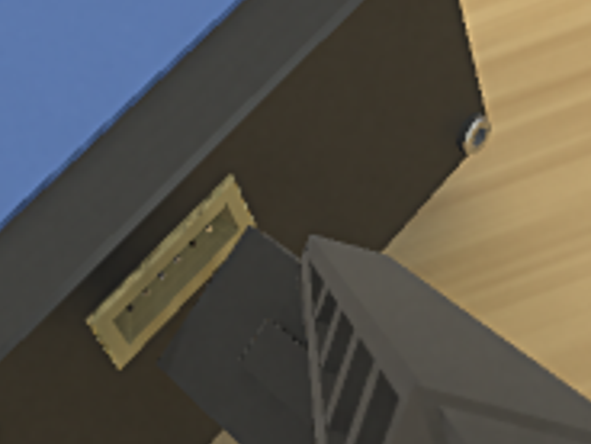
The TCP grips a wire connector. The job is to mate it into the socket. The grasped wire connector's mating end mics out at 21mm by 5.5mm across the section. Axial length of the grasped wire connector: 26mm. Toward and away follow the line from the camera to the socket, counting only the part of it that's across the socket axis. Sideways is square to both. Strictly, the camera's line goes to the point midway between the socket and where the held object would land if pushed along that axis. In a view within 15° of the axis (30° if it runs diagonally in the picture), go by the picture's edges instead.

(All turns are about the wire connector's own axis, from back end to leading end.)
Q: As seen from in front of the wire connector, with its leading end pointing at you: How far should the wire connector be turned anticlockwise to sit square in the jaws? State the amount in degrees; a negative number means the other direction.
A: -22.6
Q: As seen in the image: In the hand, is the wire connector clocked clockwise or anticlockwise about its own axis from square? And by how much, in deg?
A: 22.6° clockwise
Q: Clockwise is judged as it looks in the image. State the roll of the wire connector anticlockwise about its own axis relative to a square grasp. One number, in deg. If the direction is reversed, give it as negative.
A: -22.6
